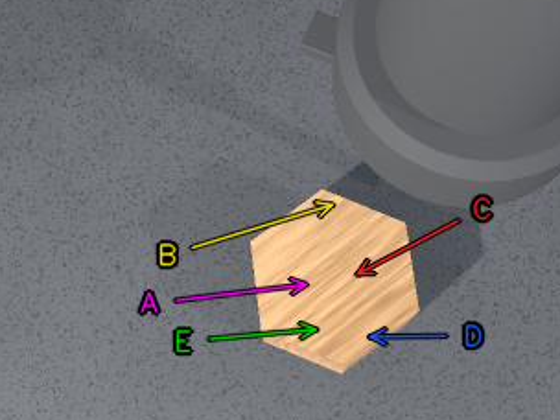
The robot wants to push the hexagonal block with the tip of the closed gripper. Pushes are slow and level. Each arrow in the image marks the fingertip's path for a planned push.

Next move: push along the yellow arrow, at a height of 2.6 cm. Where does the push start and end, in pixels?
From (191, 247) to (332, 205)

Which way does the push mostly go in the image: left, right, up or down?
right

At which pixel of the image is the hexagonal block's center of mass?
(332, 283)

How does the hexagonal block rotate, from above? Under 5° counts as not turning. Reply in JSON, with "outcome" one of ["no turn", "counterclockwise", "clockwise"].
{"outcome": "clockwise"}
